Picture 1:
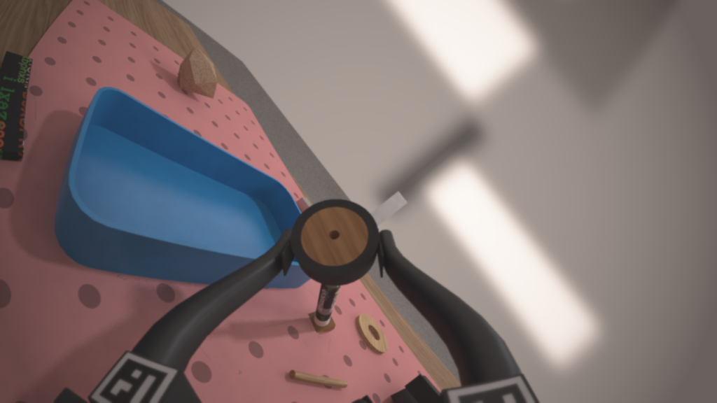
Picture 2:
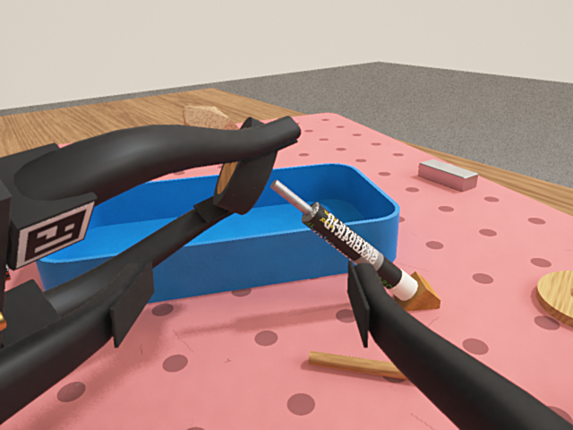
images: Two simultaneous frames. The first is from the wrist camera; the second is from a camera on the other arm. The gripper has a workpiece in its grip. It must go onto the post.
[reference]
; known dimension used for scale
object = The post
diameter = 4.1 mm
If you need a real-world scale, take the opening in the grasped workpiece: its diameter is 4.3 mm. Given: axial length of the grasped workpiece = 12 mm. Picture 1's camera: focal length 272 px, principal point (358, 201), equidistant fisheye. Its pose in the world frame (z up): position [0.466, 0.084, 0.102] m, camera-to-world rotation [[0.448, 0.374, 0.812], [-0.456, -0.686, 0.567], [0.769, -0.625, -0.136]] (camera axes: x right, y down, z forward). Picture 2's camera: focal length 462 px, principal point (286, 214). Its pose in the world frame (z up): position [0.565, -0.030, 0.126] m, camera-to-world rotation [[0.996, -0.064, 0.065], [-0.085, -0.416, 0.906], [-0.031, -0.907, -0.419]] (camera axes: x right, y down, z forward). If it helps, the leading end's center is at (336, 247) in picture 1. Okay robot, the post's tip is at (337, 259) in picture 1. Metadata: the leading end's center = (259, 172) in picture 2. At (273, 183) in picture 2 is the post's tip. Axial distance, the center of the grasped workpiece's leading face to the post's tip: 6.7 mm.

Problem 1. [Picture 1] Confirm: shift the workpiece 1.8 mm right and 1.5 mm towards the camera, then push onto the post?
No. Tilt the workpiece's back end 9.8° right and 11.5° away from the camera, pivoting on its leading end. Then make that move, and slide it straight on.
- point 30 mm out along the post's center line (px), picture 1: (348, 216)
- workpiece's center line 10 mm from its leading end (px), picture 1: (334, 237)
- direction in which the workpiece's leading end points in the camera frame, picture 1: [0.00, 0.59, 0.81]
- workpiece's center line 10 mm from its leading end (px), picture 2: (236, 162)
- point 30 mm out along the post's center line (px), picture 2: (212, 135)
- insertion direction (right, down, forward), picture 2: [0.75, 0.58, 0.33]
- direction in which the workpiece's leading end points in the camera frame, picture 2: [0.88, 0.35, 0.31]
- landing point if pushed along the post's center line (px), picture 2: (272, 182)
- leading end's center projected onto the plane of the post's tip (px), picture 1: (334, 255)
